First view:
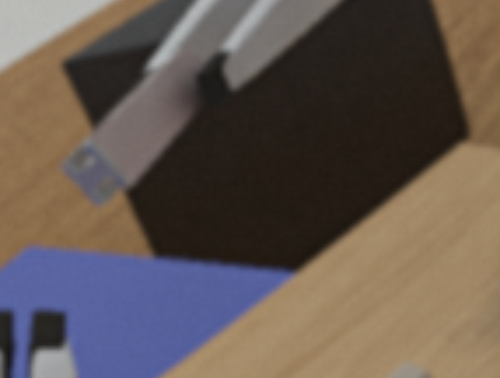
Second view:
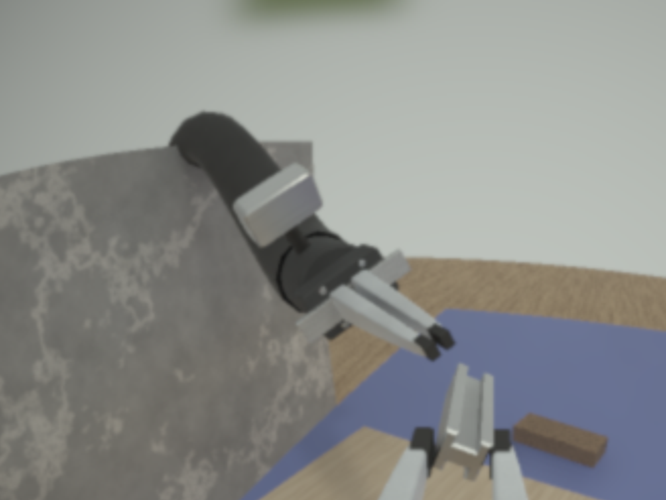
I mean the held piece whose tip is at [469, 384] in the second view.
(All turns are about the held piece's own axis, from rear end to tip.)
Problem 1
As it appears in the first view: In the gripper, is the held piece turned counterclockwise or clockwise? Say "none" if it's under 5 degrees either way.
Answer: counterclockwise
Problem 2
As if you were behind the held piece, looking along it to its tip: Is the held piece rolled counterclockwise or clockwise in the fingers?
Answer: clockwise
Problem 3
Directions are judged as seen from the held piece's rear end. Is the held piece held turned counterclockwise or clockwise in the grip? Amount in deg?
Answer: clockwise, 22 degrees
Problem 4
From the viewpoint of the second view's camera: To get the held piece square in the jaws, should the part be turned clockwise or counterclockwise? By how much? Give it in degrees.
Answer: counterclockwise, 22 degrees
